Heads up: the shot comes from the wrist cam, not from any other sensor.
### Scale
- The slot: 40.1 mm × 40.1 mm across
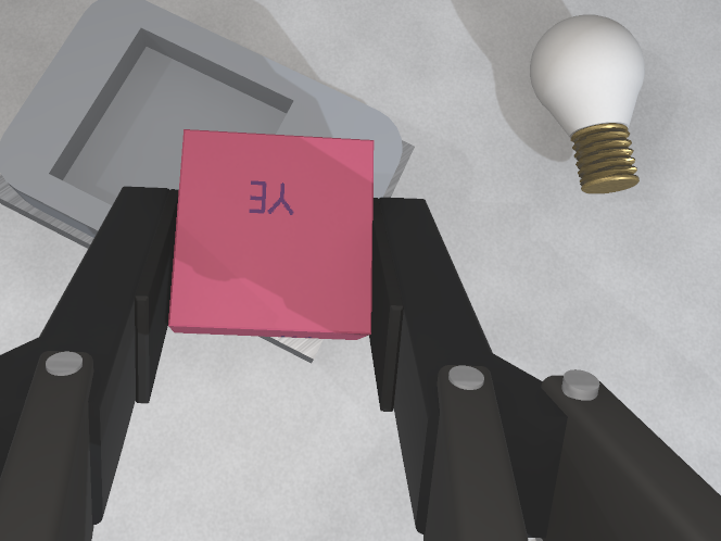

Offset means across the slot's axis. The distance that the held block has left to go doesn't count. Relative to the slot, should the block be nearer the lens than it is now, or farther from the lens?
Farther
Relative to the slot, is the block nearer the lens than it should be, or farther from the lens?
Nearer
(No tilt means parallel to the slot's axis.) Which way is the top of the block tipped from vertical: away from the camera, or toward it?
toward
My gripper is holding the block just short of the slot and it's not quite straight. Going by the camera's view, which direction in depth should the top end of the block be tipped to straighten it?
Away from the camera
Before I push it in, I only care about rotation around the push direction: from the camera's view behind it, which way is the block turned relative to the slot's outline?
Counterclockwise
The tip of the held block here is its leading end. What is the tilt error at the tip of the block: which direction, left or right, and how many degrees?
Left, 2°
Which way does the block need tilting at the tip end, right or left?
Right
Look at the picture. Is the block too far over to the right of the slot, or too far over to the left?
right
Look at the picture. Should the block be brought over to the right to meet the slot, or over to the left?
left
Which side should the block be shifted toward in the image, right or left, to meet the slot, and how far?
Left, 16.4 mm
